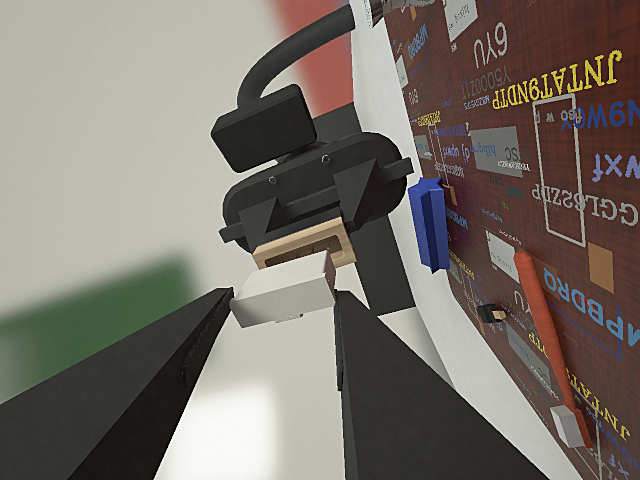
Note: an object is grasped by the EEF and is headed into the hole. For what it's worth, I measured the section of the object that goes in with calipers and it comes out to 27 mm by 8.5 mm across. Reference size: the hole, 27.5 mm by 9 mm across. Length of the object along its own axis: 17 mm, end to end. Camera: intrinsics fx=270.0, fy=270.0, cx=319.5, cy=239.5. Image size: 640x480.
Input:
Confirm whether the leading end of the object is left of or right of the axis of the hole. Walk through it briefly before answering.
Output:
Leading end at (293, 272), hole at (304, 258)
Gap along the axis ≈ 8.1 mm
Pushed straight in, it lands at (295, 261)
Its miss has a component of 7.8 px left
Scale that way ≈ 2.85 px/mm
Offset = 7.8 / 2.85 = 2.7 mm
Answer: left
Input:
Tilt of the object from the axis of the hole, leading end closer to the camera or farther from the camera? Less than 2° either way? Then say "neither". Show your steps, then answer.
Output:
If it were straight, the object would be seen about 29° from end-on
It's seen about 32° from end-on
Its rear end leans 32 - 29 = 3° farther from the camera, so its leading end points closer to the camera
Answer: closer
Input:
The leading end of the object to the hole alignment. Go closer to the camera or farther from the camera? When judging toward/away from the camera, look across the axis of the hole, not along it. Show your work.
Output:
Leading end at (293, 272), hole at (304, 258)
Gap along the axis ≈ 8.1 mm
Pushed straight in, it lands at (295, 261)
Its miss has a component of 4.3 px farther from the camera
Scale that way ≈ 2.57 px/mm
Offset = 4.3 / 2.57 = 1.7 mm
Answer: closer
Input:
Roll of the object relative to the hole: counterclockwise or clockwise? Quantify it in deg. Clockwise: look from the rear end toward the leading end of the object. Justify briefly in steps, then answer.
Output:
Across its leading end, its midline runs from (256, 282) to (332, 261)
Matched to the hole, that would run from (256, 283) to (332, 260)
So it's rolled about 1° clockwise
Answer: 1° clockwise
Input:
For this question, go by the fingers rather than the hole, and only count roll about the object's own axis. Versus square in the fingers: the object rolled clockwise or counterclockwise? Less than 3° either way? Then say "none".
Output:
counterclockwise
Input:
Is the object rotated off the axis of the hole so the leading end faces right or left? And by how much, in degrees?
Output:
5° right
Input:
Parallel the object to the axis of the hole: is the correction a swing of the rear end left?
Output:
no
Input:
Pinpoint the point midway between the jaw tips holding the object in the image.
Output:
(283, 295)
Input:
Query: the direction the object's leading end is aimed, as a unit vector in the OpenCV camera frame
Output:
[0.11, -0.39, 0.91]
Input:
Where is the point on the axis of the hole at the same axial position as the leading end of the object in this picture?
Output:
(302, 269)
